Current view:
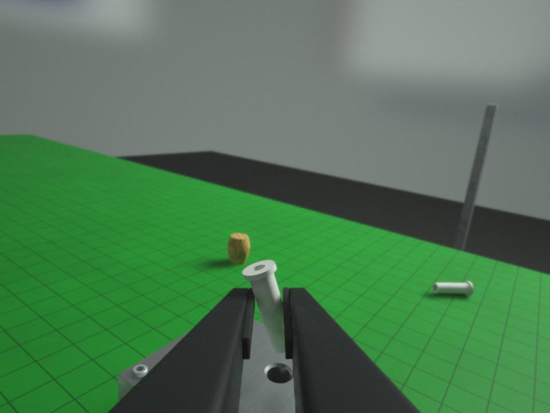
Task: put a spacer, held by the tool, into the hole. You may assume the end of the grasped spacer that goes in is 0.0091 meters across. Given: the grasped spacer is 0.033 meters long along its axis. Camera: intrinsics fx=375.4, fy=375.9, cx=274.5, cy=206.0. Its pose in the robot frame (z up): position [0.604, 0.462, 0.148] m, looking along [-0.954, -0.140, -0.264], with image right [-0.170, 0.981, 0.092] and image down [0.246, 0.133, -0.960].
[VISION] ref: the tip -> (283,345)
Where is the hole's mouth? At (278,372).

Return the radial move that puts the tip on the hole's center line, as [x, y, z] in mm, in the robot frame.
[-1.7, -0.6, 0.0]
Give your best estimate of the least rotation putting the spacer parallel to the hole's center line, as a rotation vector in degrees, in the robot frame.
[-22, -1, 0]
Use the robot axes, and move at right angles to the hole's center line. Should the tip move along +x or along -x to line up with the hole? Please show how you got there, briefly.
Move right ≈ -0.5 mm, along [-0.08, 1.00, 0.00]
Move to the far side ≈ 1.8 mm, along [-1.00, -0.08, 0.00]
x: -0.5 × -0.08 + 1.8 × -1.0 = -1.8 mm
Answer: -x
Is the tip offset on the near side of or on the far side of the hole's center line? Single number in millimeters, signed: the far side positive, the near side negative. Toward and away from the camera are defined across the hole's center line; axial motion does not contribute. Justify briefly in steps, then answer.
Tip at (283,345), hole at (278,372)
Gap along the axis ≈ 13.6 mm
Pushed straight in, it lands at (279,376)
Its miss has a component of 3.1 px to the near side
Scale that way ≈ 1.77 px/mm
Offset = 3.1 / 1.77 = 1.8 mm
Answer: -1.8
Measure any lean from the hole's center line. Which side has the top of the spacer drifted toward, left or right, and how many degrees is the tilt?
Left, 22°
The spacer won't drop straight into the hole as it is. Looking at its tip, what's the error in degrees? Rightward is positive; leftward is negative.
+22°
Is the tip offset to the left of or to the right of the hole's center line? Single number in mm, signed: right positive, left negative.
+0.5
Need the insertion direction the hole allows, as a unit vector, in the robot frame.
[0.00, 0.00, -1.00]
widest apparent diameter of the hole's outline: 24 px
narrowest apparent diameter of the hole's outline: 16 px
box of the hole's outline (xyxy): [266, 364, 290, 381]
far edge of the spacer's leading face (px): (284,338)
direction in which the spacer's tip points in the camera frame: [0.28, 0.94, 0.21]
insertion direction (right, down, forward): [-0.09, 0.96, 0.26]
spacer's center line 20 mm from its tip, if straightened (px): (288,298)
